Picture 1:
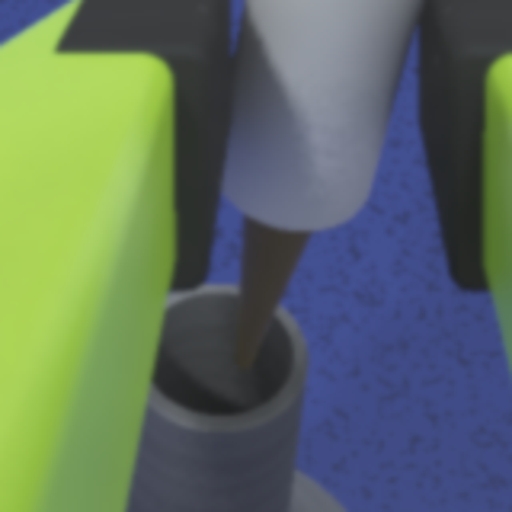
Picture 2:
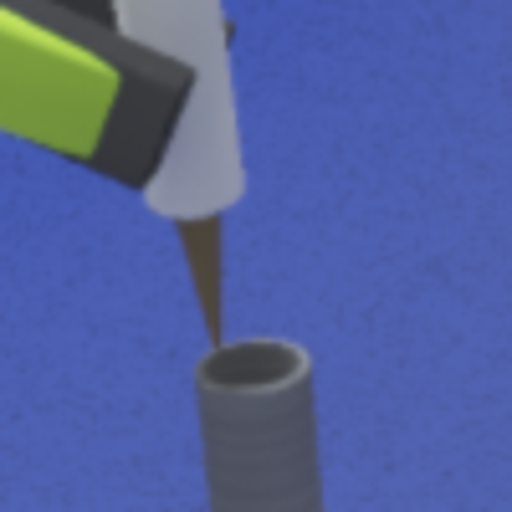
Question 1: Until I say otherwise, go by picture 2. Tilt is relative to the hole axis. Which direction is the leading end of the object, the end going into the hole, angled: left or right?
right
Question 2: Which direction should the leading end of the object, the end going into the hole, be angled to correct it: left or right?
left
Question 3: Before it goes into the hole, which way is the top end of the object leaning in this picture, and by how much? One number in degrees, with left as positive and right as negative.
2°
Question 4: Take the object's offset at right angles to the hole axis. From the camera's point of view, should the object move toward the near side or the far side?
Toward the far side.
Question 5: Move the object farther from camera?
Yes
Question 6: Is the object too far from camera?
No
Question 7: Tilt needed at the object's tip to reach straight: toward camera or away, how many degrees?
Toward, 5°
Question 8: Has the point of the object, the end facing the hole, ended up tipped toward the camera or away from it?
Away from it
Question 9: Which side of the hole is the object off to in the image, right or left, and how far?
Left, 5 mm
